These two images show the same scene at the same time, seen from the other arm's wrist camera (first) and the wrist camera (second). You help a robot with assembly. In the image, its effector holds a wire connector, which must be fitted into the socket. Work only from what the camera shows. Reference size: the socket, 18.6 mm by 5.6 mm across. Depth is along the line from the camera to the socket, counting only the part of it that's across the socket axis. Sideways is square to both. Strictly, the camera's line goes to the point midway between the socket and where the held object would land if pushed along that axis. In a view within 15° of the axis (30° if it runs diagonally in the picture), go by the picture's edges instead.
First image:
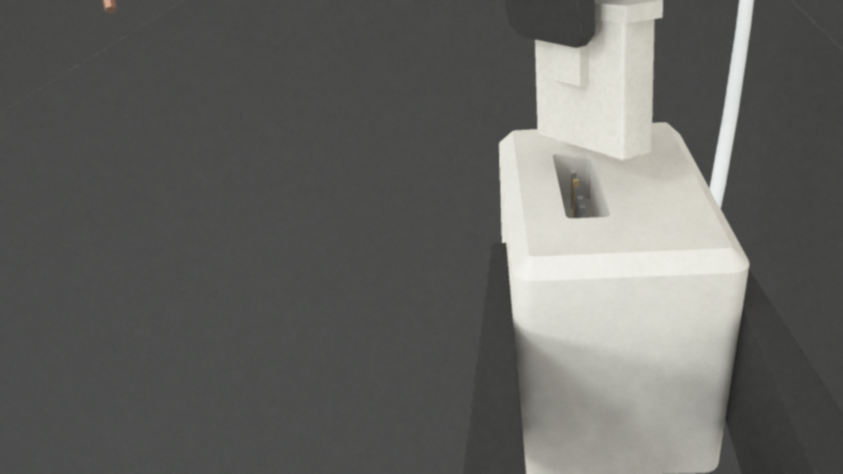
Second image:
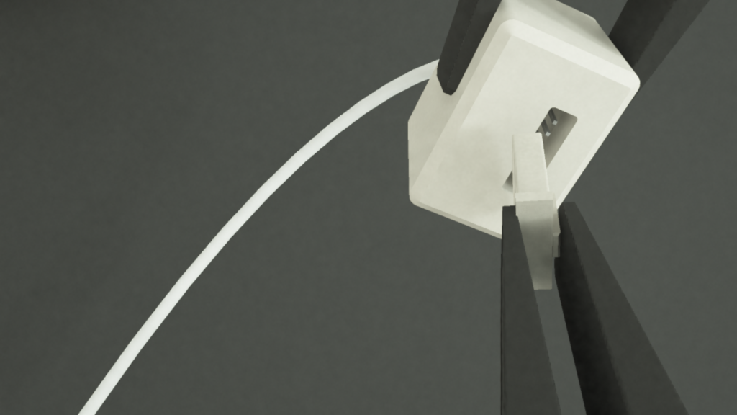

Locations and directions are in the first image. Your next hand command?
Tilt the wire connector's rear end 2° to the right and 10° nearer to the camera, pivoting on its leading end. Turn it 31° clockwise, as seen from its rear end. Move the wire connector 1.4 mm to the left and 2.7 mm nearer to the camera. Then push it straight in.
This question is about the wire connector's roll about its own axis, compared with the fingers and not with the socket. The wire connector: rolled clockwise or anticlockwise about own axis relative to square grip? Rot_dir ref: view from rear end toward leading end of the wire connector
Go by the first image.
Anticlockwise
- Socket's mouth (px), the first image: (579, 183)
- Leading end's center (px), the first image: (591, 143)
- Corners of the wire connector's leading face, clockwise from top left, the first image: (536, 135), (564, 128), (653, 153), (622, 161)
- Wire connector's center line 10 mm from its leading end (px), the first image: (591, 69)
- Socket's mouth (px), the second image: (538, 154)
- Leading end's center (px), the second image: (526, 173)
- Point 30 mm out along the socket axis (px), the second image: (571, 248)
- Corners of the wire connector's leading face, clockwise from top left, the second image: (511, 133), (541, 131), (541, 211), (513, 212)
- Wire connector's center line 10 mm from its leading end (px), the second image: (530, 210)
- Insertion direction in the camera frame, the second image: [0.04, -0.52, 0.85]
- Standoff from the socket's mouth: 4.6 mm
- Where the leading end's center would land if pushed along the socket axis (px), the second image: (523, 161)
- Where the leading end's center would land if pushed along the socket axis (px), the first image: (590, 174)
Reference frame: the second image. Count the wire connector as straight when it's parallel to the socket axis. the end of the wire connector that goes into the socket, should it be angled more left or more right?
left
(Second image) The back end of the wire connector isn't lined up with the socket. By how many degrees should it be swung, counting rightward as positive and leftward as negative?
+7°
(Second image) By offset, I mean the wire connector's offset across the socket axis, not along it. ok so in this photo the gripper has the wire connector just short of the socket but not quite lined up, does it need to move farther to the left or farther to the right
farther to the right
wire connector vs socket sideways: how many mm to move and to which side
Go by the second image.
3.0 mm, right
